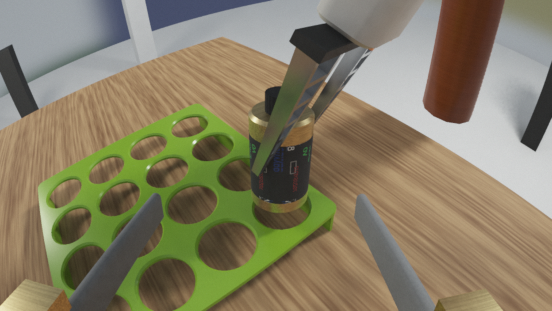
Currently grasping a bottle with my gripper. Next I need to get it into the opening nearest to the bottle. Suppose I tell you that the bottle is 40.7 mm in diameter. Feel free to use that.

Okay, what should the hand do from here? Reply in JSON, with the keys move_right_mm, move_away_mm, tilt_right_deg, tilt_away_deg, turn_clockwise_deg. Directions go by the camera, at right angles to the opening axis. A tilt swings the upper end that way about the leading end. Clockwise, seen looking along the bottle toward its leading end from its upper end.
{"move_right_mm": 1.2, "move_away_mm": -0.9, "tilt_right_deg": -4, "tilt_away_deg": -7, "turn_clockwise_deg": 0}
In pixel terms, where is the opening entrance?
(281, 205)
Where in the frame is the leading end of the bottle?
(279, 195)
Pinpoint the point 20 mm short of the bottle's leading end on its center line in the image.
(279, 173)
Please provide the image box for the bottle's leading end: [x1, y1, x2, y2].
[254, 180, 304, 212]
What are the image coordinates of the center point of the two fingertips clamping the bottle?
(278, 154)
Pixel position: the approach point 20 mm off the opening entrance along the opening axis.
(280, 187)
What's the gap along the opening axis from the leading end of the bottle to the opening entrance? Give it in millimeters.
10.7 mm
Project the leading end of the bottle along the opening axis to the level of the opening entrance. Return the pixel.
(279, 205)
